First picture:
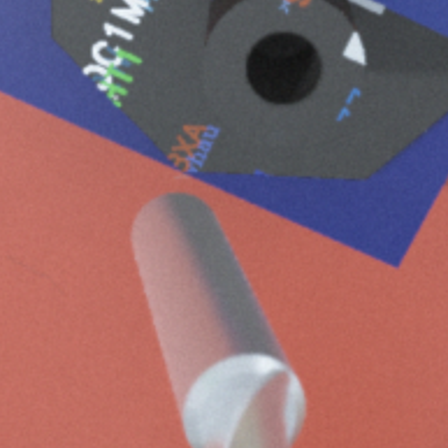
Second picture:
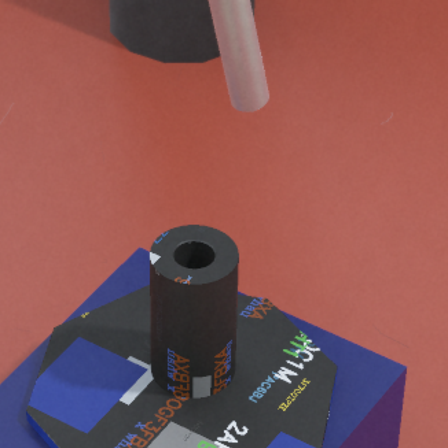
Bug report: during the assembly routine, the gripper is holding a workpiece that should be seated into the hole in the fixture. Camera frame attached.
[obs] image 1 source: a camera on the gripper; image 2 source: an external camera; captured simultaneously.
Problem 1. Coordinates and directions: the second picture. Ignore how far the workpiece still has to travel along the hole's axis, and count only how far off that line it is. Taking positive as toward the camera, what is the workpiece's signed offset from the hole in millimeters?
-3.7 mm
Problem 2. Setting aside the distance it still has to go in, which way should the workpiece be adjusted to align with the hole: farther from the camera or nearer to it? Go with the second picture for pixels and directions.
Nearer
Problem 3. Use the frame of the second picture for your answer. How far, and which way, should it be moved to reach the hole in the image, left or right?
15.6 mm left
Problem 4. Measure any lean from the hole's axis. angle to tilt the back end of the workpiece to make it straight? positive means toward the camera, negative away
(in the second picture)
-4°
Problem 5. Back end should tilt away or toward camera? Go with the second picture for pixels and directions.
away
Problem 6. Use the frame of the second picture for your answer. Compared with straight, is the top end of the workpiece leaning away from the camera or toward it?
Toward
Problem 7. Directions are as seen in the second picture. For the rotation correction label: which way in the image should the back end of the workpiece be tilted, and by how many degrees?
Right, 11°
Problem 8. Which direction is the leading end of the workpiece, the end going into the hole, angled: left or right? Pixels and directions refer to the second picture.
right
